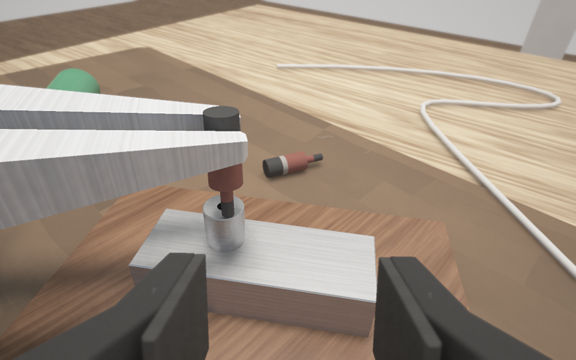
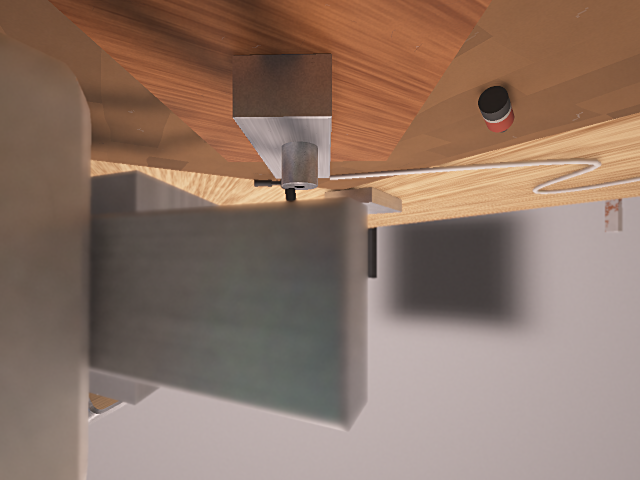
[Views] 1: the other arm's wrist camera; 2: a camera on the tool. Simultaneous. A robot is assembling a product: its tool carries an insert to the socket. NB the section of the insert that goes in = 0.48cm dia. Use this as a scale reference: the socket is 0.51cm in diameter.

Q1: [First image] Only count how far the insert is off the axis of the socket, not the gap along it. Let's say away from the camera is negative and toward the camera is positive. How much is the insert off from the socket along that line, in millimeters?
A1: +5.5 mm
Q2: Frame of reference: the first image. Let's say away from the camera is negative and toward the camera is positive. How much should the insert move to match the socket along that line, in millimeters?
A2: -5.5 mm
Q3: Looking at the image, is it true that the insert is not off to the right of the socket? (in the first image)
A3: No
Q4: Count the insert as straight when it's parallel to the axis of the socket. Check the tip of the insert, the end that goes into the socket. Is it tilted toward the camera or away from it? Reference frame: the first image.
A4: Toward the camera
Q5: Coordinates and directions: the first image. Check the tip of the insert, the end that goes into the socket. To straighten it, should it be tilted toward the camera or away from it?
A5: Away from it
